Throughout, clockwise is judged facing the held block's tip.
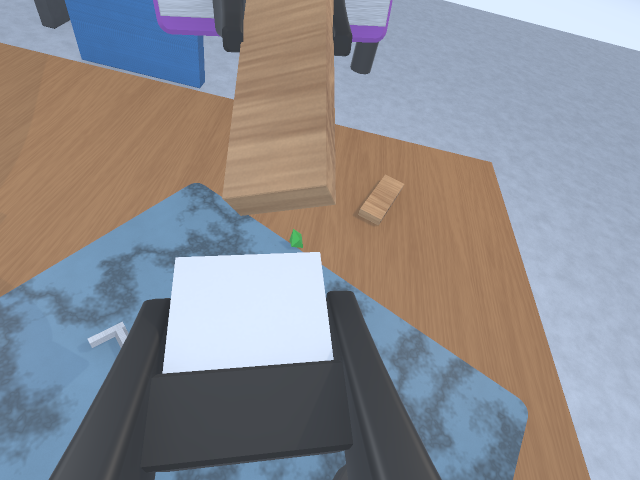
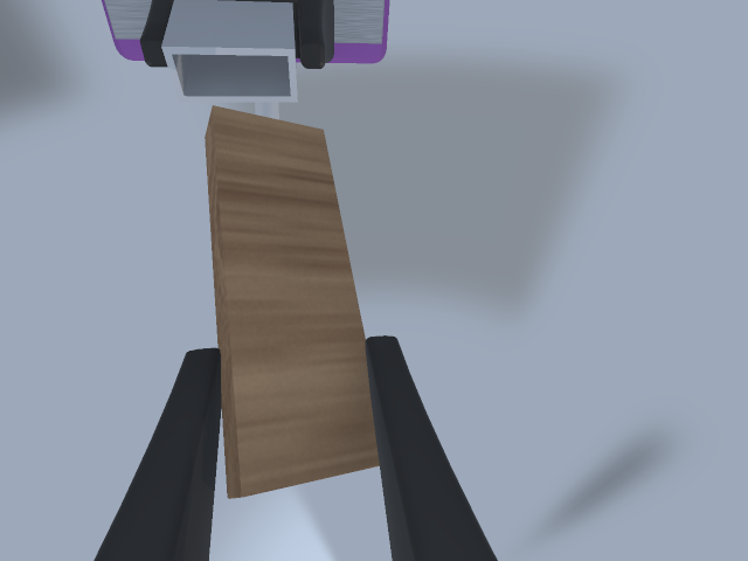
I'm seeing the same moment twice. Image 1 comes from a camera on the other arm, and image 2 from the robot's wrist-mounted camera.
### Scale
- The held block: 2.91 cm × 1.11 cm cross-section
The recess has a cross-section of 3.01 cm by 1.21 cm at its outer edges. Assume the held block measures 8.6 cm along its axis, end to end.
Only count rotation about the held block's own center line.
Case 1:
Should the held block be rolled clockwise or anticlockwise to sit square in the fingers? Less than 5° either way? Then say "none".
Clockwise
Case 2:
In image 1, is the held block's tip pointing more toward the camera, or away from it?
Toward
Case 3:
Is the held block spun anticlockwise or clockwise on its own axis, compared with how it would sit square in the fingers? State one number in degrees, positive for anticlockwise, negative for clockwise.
22.3
